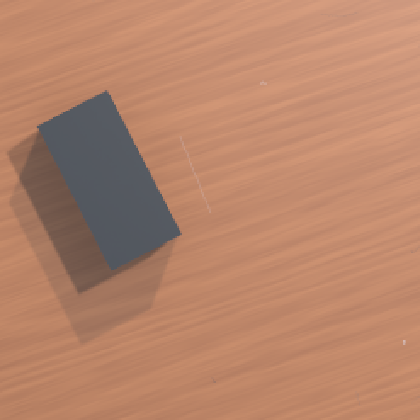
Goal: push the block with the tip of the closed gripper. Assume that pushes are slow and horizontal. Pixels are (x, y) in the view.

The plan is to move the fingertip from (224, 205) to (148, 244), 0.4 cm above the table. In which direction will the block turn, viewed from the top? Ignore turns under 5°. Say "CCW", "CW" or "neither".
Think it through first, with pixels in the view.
In the view, it goes mostly left.
The center of mass is at (109, 180).
The push's line passes below the center of mass.
Pushing left, below the center of mass, turns it clockwise.
Answer: CW
